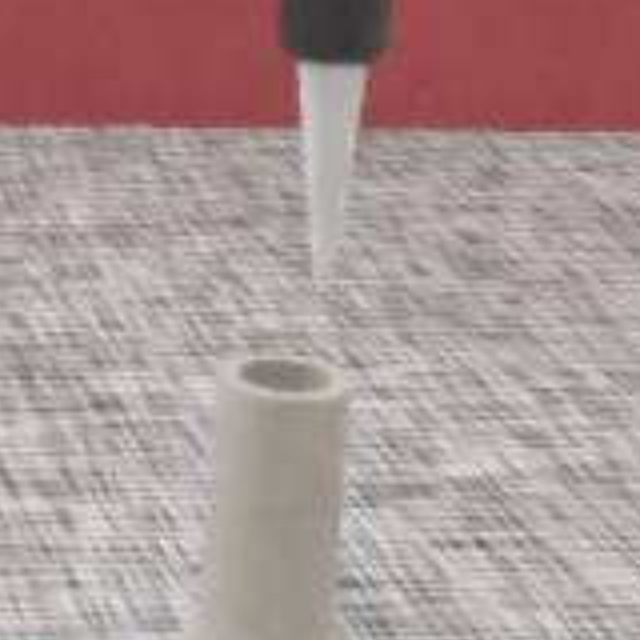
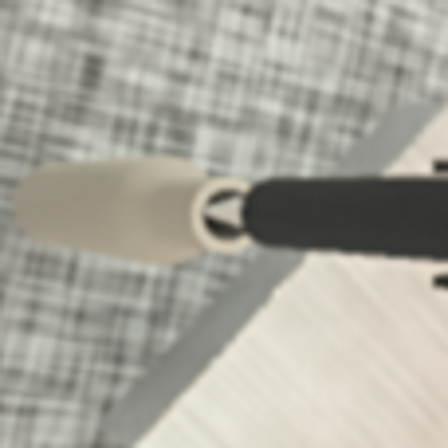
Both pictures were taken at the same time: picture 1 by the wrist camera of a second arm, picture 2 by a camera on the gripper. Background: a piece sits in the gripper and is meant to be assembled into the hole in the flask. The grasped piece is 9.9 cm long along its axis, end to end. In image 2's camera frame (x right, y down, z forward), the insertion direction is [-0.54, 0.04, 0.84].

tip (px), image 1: [322, 290]
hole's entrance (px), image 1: [285, 376]
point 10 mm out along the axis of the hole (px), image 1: [294, 268]
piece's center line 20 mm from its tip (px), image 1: [332, 63]
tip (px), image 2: [208, 210]
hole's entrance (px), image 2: [228, 214]
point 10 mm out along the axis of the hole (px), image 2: [251, 216]
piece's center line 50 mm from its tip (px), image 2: [382, 216]
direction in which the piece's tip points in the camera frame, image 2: [-0.60, 0.04, 0.80]
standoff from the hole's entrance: 10.2 mm
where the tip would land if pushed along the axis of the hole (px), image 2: [186, 209]
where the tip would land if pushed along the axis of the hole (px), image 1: [313, 403]
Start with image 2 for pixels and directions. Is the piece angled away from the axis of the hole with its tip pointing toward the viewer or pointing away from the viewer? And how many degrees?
toward, 4°
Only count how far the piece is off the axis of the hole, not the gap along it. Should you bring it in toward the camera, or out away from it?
Out away from it
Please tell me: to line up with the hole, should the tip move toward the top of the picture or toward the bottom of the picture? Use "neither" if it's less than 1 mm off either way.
neither
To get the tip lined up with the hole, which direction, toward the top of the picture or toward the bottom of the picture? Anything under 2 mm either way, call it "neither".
neither
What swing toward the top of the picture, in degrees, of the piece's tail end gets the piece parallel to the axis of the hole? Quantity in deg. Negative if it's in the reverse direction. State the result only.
-1
